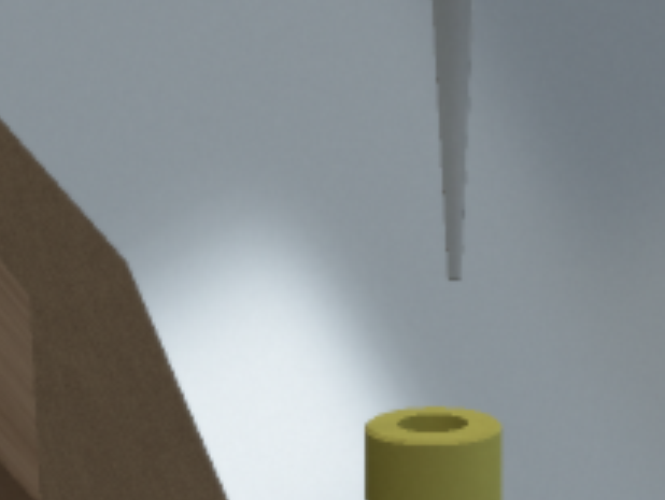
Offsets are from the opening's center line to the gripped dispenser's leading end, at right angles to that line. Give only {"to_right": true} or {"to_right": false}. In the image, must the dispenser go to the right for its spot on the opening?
{"to_right": false}
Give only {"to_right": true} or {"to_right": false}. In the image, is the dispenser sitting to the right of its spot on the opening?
{"to_right": true}
